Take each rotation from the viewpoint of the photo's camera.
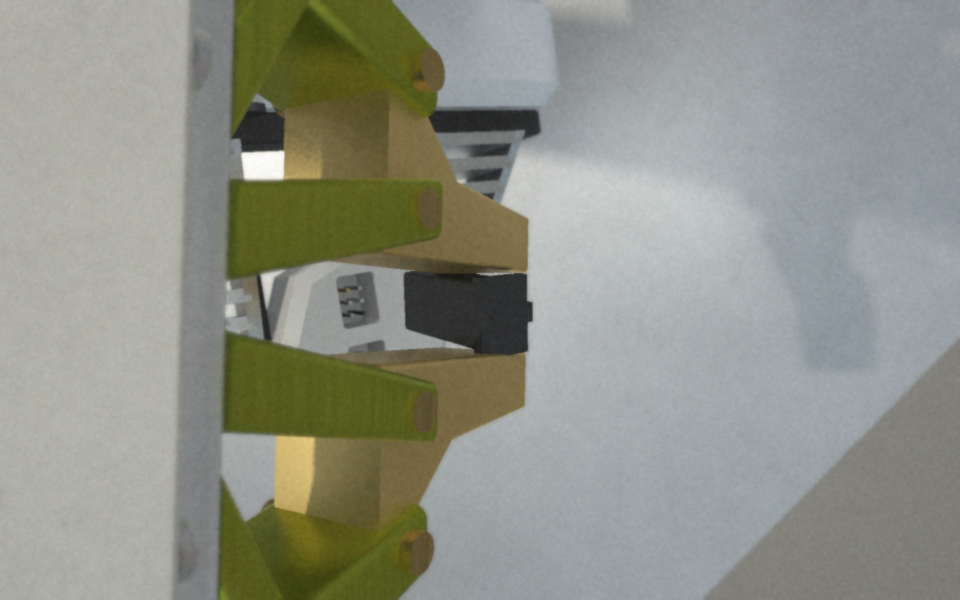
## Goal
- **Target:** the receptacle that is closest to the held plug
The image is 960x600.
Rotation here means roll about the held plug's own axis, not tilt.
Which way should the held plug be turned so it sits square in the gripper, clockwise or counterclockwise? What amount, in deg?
7 degrees clockwise

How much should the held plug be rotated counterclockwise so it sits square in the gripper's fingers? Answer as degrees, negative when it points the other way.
-7

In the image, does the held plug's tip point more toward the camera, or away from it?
Away
